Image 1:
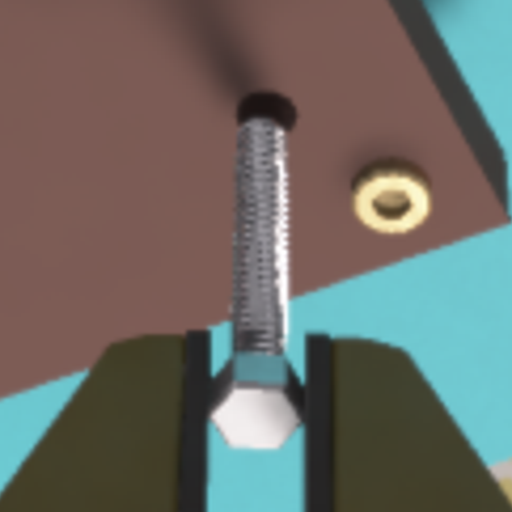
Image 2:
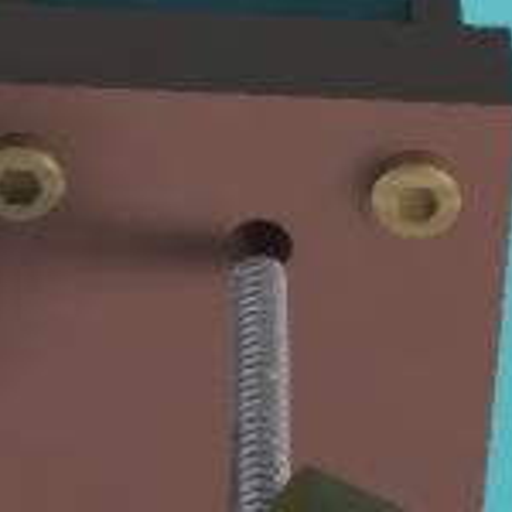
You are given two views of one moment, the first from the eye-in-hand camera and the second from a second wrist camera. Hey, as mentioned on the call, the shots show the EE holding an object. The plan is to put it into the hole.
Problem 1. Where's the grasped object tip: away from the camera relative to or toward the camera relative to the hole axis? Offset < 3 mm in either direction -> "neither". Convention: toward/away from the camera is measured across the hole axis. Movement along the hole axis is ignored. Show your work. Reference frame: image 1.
Image 1: tip at (260, 136), hole at (266, 115)
Image 2: tip at (259, 276), hole at (259, 246)
Let g be the gap along the axis, d the offset away from image 1's camera, and s the offset to the right in image 1
s ≈ -0.3 mm
In image 1 it looks 1.3 mm out along the axis: 0.61 g + 0.79 d = 1.3
In image 2 it looks 0.0 mm across the axis (right is positive): 0.87 d + 0.5 s = 0.0
Solving: g = 1.9 mm, d = 0.2 mm
=> neither
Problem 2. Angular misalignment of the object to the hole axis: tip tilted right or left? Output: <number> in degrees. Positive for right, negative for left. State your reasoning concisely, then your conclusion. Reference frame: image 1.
Tip at (260, 136)
20 mm back along its center line: (257, 362)
If it were straight, that would be at (254, 365)
The difference has a component of 3.0 px right
At about 18.57 px/mm, that's 3.0 / 18.57 = 0.2 mm
Its back end leans asin(0.2 / 20) = 1° that way, so its tip points left
=> -1
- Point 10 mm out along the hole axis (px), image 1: (263, 222)
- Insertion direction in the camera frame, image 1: [0.05, -0.58, 0.81]
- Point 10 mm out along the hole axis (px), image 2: (260, 385)
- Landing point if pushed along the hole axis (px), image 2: (259, 251)
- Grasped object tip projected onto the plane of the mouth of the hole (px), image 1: (261, 117)
